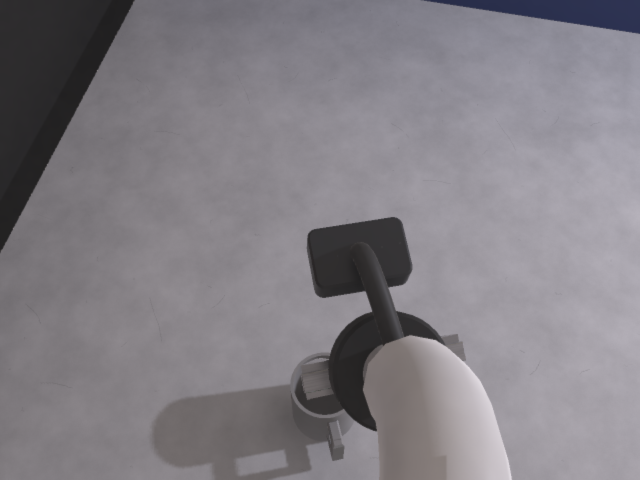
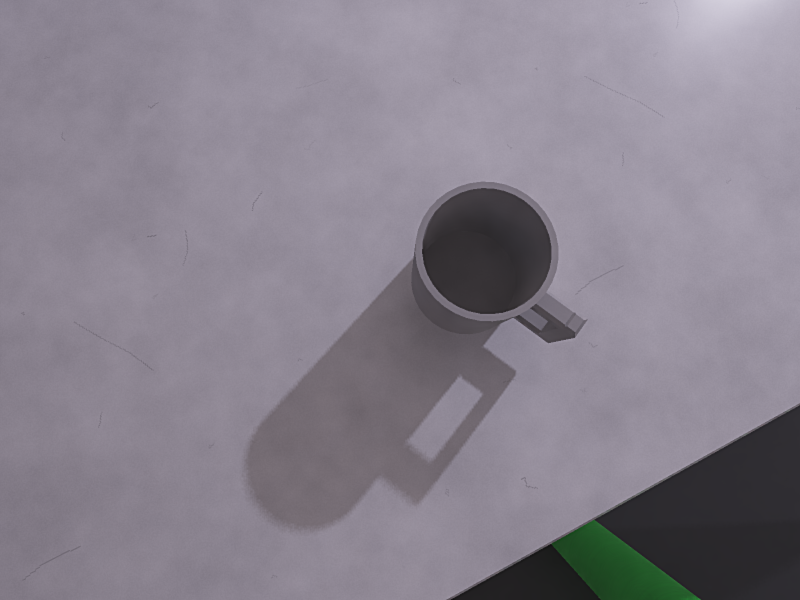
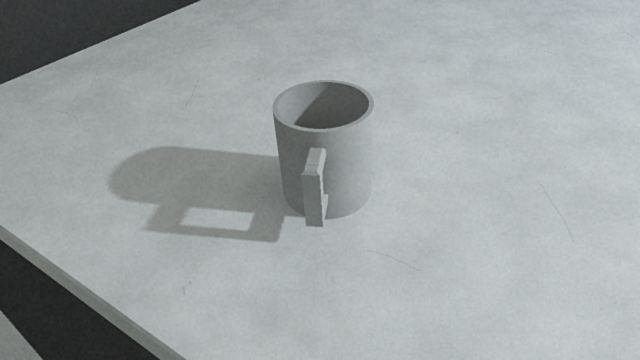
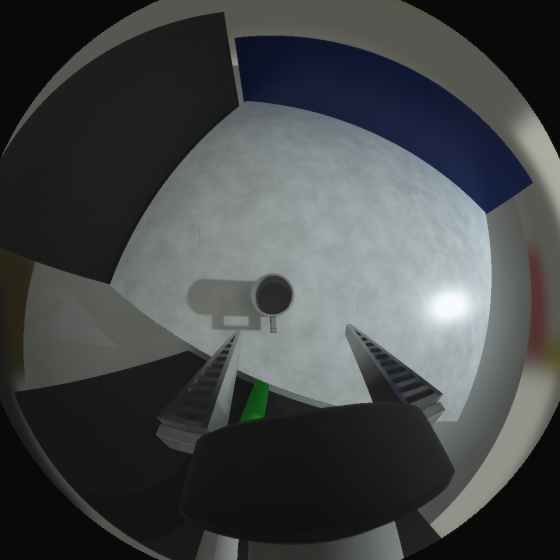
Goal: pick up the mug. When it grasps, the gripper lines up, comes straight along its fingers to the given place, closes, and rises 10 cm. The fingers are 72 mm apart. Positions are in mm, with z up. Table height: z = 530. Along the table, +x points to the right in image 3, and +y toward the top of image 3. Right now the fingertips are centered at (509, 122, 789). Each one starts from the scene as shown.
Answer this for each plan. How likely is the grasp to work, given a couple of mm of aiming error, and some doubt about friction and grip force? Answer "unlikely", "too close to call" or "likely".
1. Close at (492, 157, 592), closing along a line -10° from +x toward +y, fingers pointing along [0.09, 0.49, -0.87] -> likely
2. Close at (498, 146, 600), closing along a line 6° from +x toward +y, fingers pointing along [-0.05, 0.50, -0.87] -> unlikely
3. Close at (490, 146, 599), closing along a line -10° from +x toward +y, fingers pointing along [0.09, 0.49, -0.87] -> unlikely
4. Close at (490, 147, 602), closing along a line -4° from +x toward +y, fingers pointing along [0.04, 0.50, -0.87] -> unlikely
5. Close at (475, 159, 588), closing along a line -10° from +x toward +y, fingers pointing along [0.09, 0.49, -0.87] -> unlikely
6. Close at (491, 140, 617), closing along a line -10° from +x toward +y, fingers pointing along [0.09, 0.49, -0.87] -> unlikely
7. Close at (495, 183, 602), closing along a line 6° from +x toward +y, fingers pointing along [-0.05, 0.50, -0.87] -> unlikely
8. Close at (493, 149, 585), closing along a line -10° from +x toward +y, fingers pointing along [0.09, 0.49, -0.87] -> likely
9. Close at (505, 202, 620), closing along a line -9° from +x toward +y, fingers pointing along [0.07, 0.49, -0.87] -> unlikely
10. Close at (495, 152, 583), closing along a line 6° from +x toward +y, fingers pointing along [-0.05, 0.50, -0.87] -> too close to call
